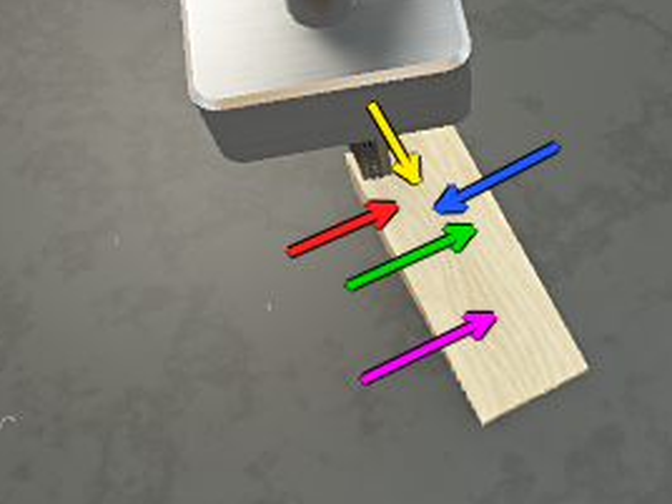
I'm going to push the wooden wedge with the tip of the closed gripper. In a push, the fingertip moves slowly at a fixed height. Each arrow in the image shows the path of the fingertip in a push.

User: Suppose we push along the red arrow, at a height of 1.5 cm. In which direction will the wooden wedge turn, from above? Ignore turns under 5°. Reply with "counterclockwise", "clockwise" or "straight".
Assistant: clockwise
